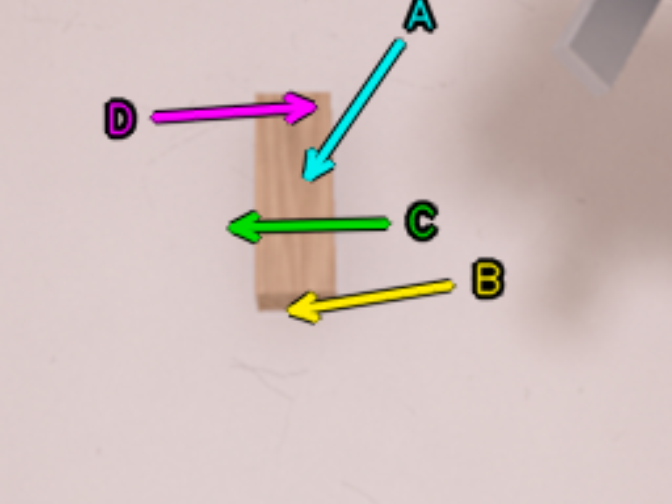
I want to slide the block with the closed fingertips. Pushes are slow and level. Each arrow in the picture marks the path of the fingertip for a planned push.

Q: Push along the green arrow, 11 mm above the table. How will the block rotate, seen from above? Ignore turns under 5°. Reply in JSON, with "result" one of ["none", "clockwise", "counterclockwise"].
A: {"result": "clockwise"}

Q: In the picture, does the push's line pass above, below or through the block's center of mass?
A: Below it

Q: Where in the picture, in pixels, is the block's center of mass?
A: [295, 199]

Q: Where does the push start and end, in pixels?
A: From [385, 223] to [234, 227]
